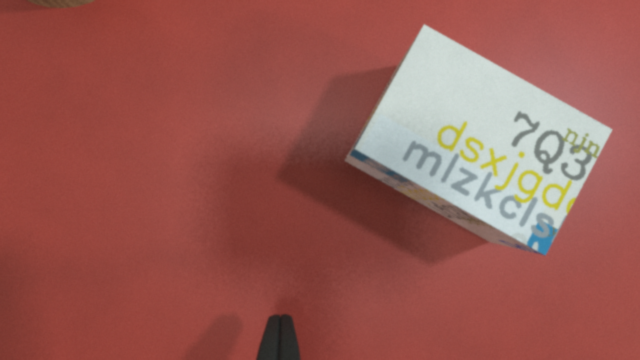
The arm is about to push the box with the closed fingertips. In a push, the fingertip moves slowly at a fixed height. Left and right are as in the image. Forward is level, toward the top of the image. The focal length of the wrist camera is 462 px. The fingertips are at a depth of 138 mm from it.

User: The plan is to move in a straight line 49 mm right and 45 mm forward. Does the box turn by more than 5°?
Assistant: No

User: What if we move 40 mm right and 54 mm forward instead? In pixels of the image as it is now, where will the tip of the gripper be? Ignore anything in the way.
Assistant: [413, 139]
